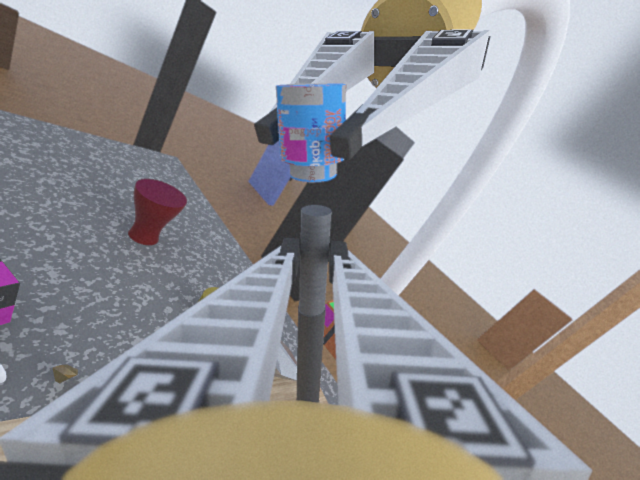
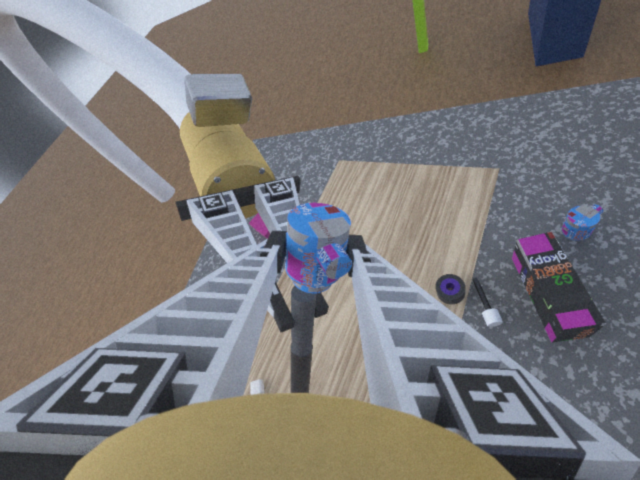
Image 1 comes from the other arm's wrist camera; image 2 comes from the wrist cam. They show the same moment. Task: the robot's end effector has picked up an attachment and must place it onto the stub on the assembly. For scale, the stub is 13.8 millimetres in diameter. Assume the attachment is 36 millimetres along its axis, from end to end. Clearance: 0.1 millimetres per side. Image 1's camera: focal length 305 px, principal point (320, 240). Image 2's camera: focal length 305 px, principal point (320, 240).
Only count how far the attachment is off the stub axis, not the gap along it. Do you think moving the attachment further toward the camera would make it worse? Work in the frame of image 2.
Yes

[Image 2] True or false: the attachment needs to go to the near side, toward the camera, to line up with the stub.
False

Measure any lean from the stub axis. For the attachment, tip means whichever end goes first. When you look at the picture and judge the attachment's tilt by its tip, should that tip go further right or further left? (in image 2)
The tip should go further right.

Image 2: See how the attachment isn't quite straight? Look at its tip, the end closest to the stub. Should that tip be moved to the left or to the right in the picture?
Right

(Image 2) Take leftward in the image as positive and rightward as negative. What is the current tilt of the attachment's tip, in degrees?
2°

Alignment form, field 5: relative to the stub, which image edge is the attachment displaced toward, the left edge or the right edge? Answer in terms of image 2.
Right edge

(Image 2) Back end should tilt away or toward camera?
toward
